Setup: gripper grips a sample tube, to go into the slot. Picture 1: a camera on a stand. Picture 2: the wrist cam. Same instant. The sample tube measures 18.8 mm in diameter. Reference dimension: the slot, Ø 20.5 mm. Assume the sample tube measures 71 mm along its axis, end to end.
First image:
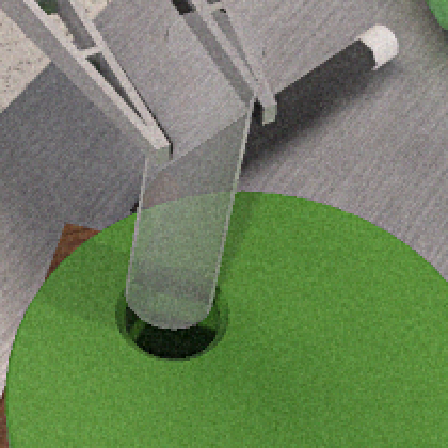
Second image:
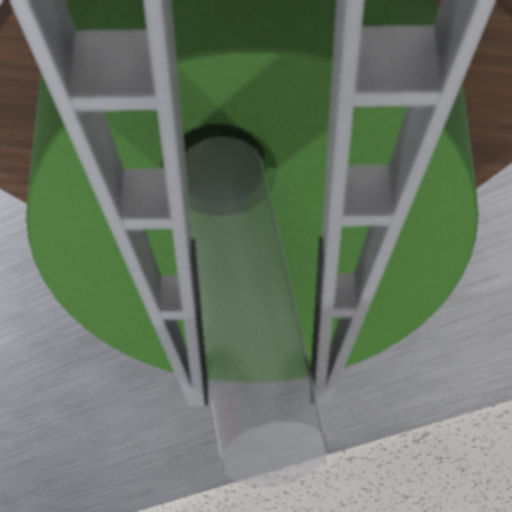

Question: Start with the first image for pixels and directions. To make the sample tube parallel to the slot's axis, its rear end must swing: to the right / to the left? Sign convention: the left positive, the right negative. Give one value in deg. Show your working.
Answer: Tip at [168, 298]
50 mm back along its center line: [200, 126]
If it were straight, that would be at [174, 148]
The difference has a component of 24.9 px to the right
At about 5.19 px/mm, that's 24.9 / 5.19 = 4.8 mm
Its rear end leans asin(4.8 / 50) = 6° that way, so its tip points to the left
Answer: 6
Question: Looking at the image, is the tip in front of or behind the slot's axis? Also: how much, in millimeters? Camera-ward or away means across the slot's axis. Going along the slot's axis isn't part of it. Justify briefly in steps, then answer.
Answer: The first image: tip at [168, 298], slot at [172, 313]
The second image: tip at [218, 173], slot at [218, 171]
Let g be the gap along the axis, d the offset away from the first image's camera, and s the offset to the right in the first image
s ≈ -1.0 mm
In the first image it looks 3.1 mm out along the axis: 0.56 g + 0.83 d = 3.1
In the second image it looks 0.4 mm out along the axis: 0.68 g - 0.65 d + 0.32 s = 0.4
Solving: g = 2.8 mm, d = 1.8 mm
Answer: 1.8 mm behind
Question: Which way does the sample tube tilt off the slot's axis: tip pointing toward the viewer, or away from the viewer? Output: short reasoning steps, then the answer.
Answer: Tip at [168, 298]
50 mm back along its center line: [200, 126]
If it were straight, that would be at [174, 148]
The difference has a component of 25.0 px away from the viewer
At about 3.99 px/mm, that's 25.0 / 3.99 = 6.3 mm
Its rear end leans asin(6.3 / 50) = 7° that way, so its tip points toward the viewer
Answer: toward
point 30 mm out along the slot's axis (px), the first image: [176, 227]
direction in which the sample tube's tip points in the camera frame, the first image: [-0.13, 0.74, 0.65]
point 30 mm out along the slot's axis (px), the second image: [218, 285]
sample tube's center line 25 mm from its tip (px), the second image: [236, 261]
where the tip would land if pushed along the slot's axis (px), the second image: [218, 163]
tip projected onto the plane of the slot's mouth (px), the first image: [168, 305]
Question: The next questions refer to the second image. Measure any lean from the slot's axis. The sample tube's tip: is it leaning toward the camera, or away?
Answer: away
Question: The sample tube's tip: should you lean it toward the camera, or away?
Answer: toward
